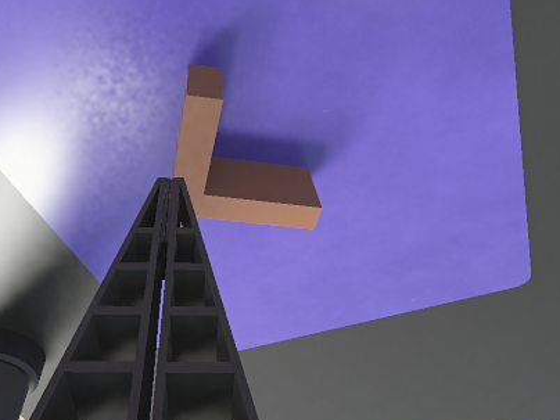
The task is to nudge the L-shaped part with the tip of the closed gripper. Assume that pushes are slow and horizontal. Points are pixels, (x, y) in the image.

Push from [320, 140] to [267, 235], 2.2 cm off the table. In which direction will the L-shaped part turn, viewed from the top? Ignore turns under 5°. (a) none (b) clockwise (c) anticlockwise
b
